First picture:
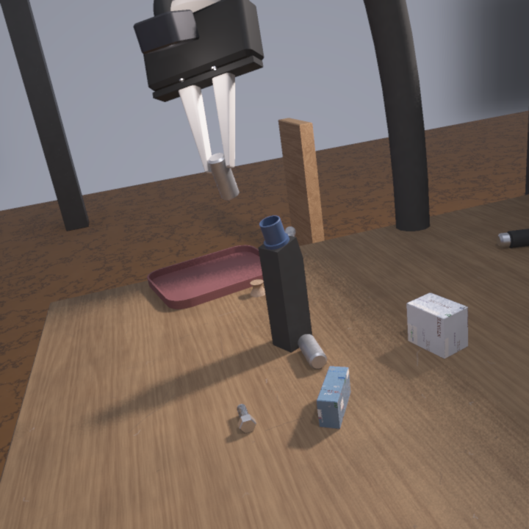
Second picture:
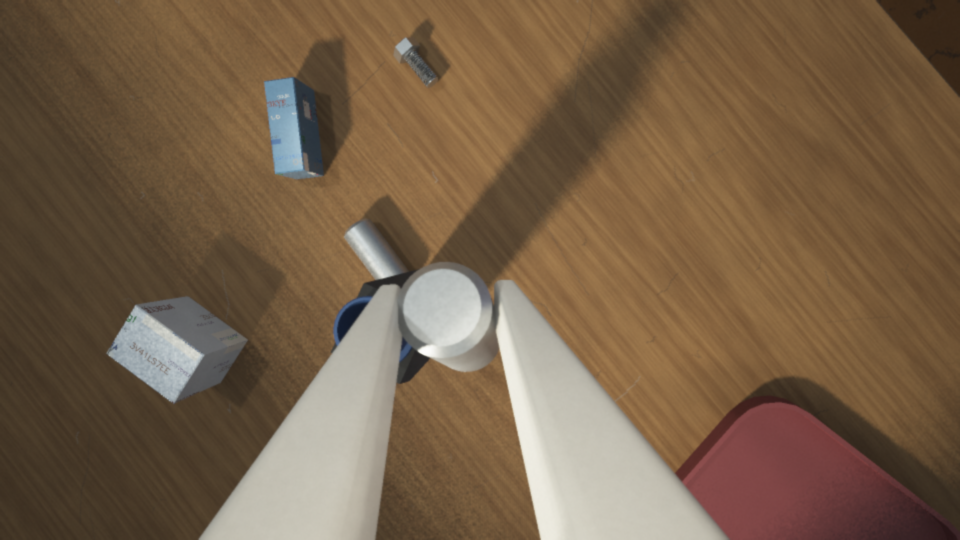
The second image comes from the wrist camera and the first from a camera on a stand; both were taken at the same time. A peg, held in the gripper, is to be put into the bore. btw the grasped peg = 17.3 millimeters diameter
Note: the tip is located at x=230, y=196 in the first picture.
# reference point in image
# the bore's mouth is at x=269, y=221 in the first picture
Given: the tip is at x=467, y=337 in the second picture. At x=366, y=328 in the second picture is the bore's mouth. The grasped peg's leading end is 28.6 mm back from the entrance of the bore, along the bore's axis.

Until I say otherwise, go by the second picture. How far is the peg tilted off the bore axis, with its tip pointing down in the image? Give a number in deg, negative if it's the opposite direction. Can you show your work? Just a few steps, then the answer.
Tip at x=467, y=337
30 mm back along its center line: x=451, y=317
If it were straight, that would be at x=462, y=330
The difference has a component of 13.4 px up in the image
At about 5.15 px/mm, that's 13.4 / 5.15 = 2.6 mm
Its rear end leans asin(2.6 / 30) = 5° that way, so its tip points down in the image
So: 5
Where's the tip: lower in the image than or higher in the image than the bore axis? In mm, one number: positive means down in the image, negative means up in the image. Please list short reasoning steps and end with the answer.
Tip at x=467, y=337, bore at x=366, y=328
Gap along the axis ≈ 28.6 mm
Pushed straight in, it lands at x=470, y=340
Its miss has a component of 12.0 px down in the image
Scale that way ≈ 3.31 px/mm
Offset = 12.0 / 3.31 = 3.6 mm
So: 3.6
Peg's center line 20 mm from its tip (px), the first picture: x=223, y=177
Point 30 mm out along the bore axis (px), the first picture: x=259, y=192
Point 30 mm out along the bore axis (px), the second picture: x=339, y=322
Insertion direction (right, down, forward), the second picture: [0.01, 0.17, 0.99]
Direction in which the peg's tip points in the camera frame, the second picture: [0.09, 0.25, 0.96]
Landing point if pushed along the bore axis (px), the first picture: x=241, y=222
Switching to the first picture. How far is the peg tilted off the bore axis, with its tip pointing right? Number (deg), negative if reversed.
-1
